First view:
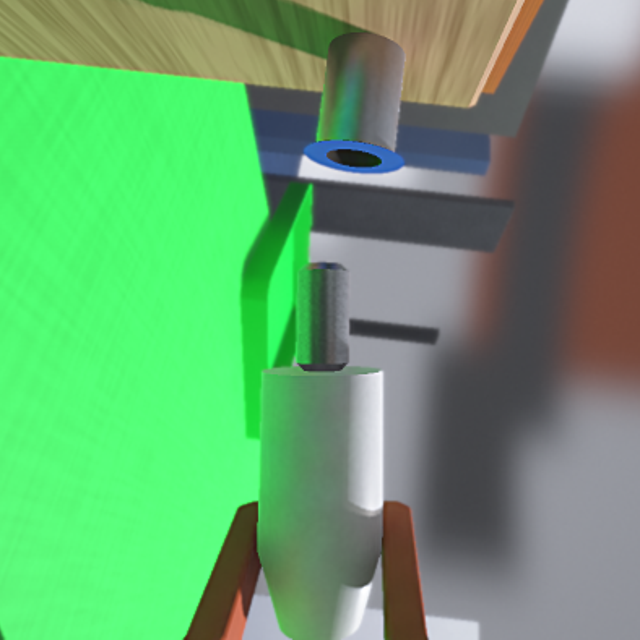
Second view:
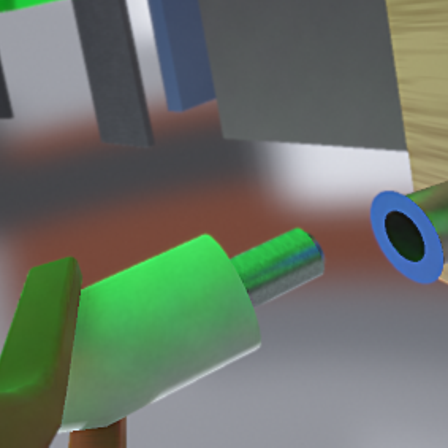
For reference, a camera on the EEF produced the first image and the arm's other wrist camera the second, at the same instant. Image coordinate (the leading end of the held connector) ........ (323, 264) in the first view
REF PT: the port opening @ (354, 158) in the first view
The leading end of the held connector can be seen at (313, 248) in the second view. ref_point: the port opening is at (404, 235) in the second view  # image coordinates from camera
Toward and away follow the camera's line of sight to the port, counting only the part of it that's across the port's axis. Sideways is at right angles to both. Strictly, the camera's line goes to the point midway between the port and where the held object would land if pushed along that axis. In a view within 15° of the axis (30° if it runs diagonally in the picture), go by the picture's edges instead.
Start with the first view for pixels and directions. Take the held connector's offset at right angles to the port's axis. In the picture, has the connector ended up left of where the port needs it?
Yes
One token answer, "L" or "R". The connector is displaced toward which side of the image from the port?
L
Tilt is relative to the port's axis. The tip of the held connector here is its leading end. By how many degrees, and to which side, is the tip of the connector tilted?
6.6° to the left
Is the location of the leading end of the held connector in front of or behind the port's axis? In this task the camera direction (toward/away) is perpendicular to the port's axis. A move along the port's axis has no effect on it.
Behind
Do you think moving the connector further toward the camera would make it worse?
No
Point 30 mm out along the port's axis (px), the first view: (318, 447)
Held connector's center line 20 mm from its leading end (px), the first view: (321, 461)
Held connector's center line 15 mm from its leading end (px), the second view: (196, 305)
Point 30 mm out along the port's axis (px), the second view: (168, 320)
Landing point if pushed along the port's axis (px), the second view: (397, 219)
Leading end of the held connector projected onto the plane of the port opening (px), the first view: (337, 158)
